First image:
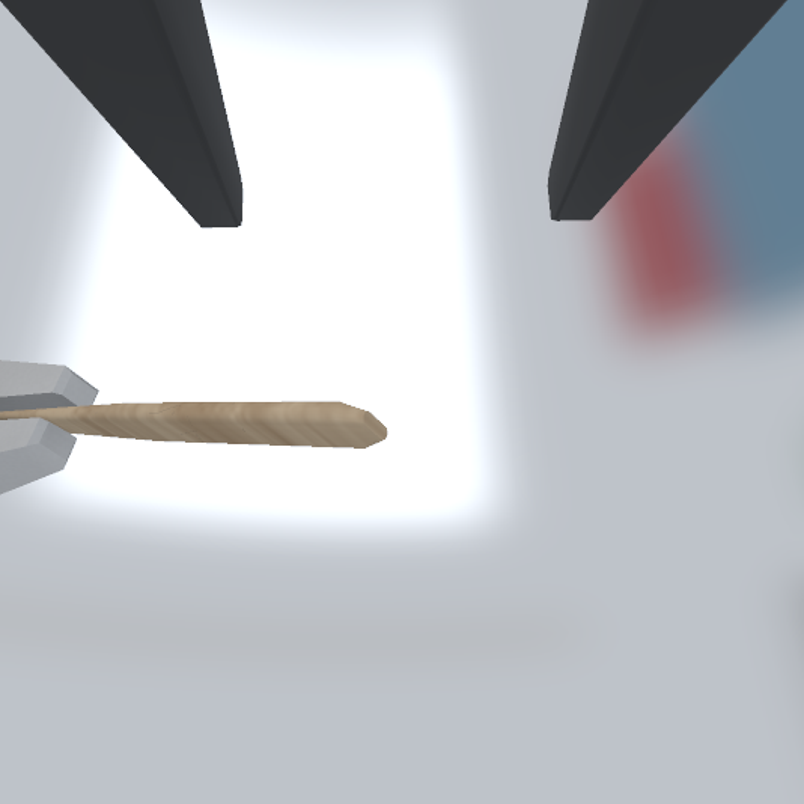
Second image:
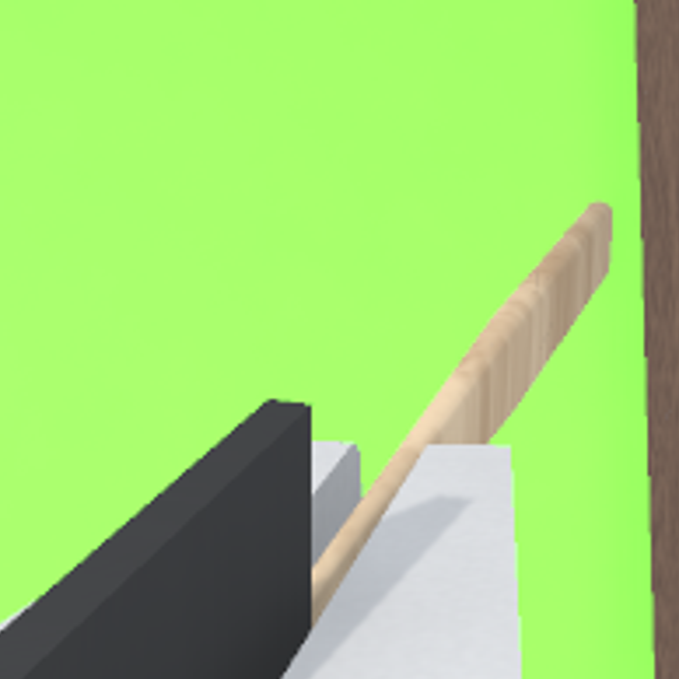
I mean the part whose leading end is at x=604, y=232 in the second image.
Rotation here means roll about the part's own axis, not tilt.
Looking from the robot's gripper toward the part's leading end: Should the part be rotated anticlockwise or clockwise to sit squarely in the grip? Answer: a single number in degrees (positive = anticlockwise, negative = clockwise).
4

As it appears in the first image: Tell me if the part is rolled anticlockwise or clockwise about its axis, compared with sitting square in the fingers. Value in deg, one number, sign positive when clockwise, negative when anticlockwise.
-4
